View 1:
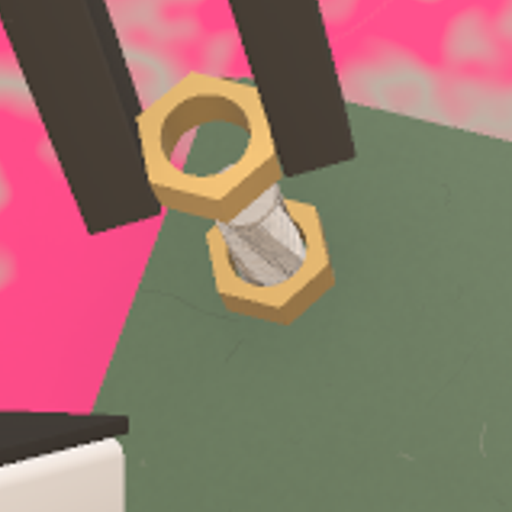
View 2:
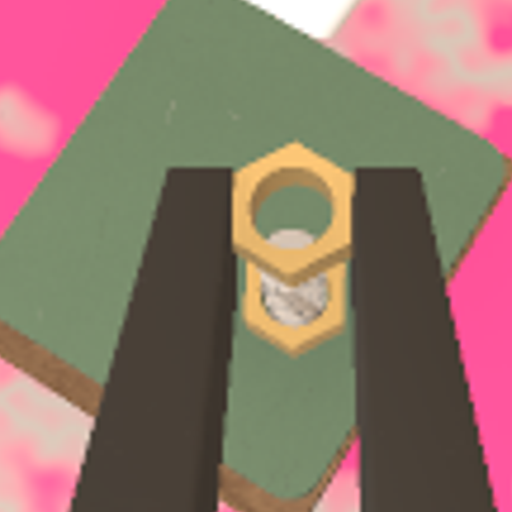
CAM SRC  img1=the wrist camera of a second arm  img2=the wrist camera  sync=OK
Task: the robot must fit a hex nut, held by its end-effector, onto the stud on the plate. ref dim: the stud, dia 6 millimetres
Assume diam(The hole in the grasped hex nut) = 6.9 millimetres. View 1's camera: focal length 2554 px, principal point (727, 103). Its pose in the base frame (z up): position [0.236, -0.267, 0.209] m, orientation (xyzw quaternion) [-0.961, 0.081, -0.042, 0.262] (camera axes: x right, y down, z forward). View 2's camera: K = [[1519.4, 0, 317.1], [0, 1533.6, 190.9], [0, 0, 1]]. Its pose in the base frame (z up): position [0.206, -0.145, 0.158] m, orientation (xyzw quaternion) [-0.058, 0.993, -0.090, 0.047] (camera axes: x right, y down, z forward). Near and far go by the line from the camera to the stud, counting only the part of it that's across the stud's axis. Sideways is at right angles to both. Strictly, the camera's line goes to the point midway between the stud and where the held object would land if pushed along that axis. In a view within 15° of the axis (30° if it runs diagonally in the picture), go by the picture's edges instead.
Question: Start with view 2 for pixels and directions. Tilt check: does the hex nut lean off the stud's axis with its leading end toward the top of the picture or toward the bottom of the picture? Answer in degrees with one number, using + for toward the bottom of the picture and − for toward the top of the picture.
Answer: 0
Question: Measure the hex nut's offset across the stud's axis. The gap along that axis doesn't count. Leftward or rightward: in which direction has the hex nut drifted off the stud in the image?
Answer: Rightward
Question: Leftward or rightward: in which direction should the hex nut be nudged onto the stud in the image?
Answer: Leftward
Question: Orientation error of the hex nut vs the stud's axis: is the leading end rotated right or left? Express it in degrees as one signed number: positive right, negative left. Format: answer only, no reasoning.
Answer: 2
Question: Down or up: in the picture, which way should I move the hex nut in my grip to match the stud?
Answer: down
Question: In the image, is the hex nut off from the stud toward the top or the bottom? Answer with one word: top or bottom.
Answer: top
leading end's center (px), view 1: (215, 161)
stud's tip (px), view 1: (242, 193)
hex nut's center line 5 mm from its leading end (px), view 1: (205, 135)
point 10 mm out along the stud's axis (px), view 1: (220, 146)
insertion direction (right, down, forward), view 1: [-0.01, 0.40, 0.91]
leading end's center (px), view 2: (295, 224)
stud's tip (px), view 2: (290, 259)
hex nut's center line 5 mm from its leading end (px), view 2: (291, 207)
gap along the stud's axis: 9 mm
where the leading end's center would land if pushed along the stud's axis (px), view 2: (298, 251)
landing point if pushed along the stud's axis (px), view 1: (234, 203)
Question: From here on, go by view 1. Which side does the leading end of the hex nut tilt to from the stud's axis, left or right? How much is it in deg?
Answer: left, 2°
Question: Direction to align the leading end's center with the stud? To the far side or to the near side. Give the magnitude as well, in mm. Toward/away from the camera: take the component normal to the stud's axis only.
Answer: far side, 1 mm
